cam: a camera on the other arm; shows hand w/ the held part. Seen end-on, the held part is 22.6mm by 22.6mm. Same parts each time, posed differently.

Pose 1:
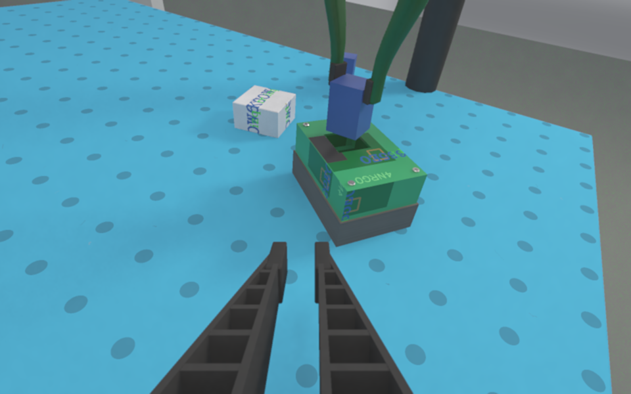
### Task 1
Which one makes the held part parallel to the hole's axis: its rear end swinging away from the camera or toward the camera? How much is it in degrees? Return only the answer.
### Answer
Toward, 2.5°

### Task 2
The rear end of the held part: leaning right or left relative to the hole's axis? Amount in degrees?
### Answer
Left, 1.7°

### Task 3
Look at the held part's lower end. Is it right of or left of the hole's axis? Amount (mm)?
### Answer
Left, 0.6 mm

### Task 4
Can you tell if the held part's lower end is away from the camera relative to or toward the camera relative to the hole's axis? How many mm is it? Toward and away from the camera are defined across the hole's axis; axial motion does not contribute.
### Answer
Toward, 2.0 mm

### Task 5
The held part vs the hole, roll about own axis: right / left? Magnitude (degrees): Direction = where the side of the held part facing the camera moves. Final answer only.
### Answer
Right, 34.9°

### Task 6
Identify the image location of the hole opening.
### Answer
(347, 140)

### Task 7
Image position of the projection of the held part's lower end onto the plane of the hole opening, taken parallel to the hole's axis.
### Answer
(346, 142)

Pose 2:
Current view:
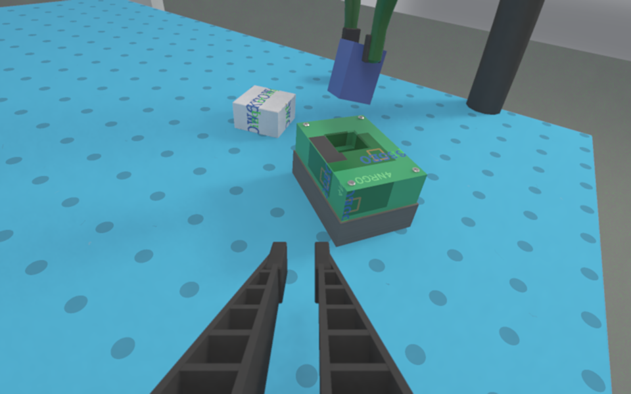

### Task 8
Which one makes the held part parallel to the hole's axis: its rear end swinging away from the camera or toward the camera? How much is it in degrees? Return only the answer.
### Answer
Toward, 14.9°

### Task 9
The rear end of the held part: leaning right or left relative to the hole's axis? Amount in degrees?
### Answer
Right, 7.0°

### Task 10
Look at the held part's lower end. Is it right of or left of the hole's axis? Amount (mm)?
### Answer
Left, 4.0 mm

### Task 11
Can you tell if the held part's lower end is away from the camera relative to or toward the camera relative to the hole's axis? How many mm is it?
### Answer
Away, 3.6 mm

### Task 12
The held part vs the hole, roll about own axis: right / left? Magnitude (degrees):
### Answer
Left, 7.2°

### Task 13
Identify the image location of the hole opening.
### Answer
(347, 140)

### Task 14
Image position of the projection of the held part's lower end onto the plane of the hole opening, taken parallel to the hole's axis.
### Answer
(341, 137)

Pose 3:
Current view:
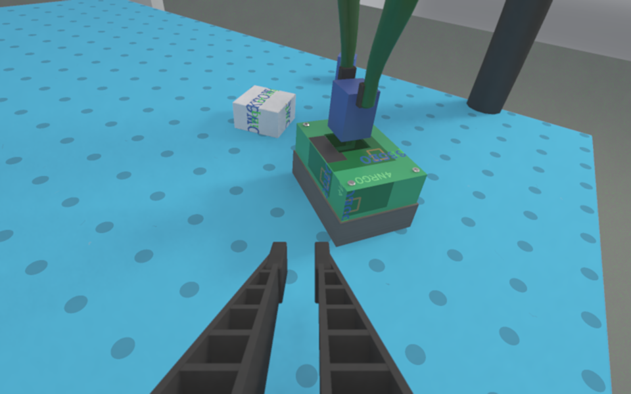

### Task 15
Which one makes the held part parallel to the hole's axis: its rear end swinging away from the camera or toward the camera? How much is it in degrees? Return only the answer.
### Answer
0.0°

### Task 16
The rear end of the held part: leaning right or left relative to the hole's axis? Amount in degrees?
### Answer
0.0°

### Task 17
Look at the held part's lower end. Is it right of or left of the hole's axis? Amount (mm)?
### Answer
0.0 mm

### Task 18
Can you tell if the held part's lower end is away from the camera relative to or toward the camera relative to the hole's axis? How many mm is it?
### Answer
0.0 mm

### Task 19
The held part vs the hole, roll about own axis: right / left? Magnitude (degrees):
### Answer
0.0°

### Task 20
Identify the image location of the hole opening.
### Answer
(347, 140)

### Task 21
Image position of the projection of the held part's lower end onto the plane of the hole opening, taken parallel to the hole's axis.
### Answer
(347, 140)

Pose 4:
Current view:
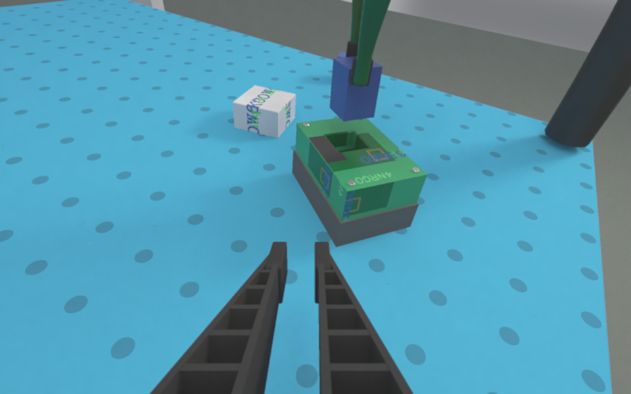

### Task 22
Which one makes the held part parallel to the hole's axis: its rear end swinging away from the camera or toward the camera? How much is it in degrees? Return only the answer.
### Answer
Toward, 1.4°

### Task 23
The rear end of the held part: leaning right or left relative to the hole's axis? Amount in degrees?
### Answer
Left, 2.3°

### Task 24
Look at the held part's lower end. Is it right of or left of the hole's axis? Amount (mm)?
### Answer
Left, 0.3 mm

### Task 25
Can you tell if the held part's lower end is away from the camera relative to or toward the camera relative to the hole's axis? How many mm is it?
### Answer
Away, 2.5 mm

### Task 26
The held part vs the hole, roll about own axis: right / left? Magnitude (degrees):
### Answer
Left, 1.1°

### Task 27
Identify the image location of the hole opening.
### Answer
(347, 140)

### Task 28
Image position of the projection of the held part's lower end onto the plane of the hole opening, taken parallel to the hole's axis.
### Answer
(346, 139)

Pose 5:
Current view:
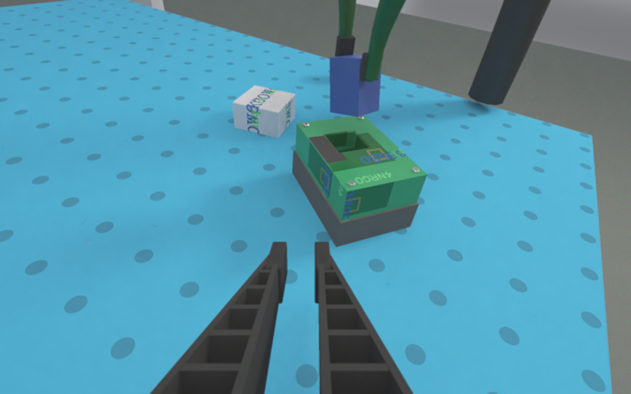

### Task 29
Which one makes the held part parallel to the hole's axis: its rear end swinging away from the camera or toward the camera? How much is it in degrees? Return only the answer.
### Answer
Toward, 12.6°

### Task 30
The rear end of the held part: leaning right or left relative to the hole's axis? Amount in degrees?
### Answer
Left, 8.4°

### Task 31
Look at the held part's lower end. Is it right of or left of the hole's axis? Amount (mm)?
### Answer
Right, 1.6 mm

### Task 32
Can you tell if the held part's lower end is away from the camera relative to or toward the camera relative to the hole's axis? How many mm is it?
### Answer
Toward, 5.4 mm

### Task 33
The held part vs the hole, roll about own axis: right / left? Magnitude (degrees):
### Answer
Right, 23.9°

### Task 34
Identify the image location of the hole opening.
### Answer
(347, 140)

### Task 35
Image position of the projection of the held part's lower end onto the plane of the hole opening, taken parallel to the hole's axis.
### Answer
(348, 145)

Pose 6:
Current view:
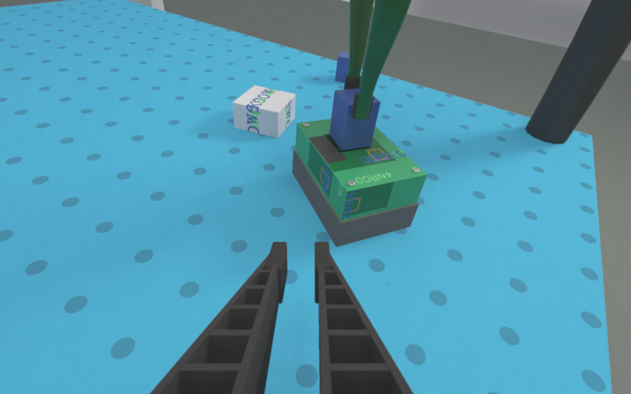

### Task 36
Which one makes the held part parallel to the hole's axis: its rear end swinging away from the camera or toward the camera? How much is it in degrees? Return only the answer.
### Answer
Away, 0.4°

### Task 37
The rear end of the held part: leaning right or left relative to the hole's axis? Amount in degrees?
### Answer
0.0°

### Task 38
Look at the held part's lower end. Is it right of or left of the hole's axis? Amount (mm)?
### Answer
Right, 1.7 mm

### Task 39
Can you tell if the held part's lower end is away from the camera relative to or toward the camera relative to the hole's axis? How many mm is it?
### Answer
Away, 1.5 mm

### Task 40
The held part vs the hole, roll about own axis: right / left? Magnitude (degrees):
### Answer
Left, 1.7°

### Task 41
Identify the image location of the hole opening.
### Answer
(347, 140)

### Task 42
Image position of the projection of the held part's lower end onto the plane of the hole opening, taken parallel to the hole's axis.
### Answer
(349, 140)

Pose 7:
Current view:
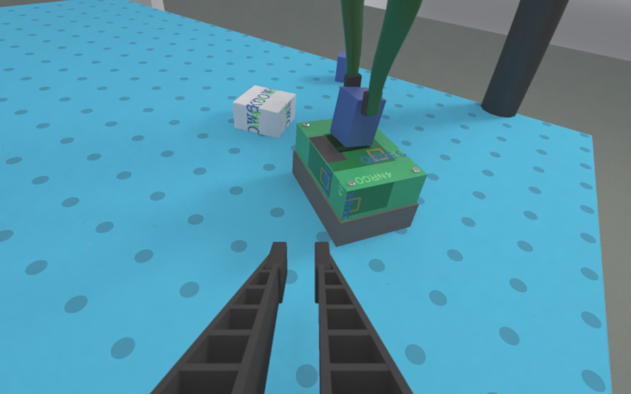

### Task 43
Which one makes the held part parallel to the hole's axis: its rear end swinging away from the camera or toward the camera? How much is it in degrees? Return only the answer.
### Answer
Toward, 5.3°

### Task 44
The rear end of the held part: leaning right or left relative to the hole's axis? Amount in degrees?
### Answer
Right, 5.2°

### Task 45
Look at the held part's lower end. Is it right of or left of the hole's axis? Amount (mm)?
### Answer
Right, 2.2 mm

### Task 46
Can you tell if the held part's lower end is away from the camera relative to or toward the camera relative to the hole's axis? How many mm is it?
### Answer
Away, 1.0 mm

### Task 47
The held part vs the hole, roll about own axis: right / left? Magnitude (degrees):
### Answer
Right, 3.6°

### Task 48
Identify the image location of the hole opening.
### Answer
(347, 140)

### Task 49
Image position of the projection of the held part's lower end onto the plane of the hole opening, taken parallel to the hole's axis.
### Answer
(350, 140)

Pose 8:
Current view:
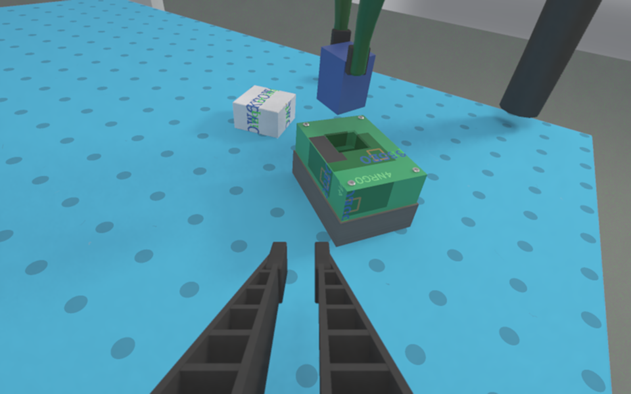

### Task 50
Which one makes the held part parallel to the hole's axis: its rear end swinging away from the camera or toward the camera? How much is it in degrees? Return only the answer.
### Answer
Away, 4.2°

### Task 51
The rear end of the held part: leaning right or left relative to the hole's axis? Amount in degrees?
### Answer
Right, 0.5°

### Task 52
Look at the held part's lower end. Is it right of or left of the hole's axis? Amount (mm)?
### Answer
Left, 8.3 mm

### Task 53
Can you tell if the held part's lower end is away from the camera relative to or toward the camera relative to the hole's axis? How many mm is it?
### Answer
Toward, 4.6 mm

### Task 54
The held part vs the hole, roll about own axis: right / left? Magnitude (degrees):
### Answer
Right, 12.5°

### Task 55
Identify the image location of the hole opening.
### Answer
(347, 140)

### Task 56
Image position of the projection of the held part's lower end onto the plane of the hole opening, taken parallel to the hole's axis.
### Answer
(335, 142)
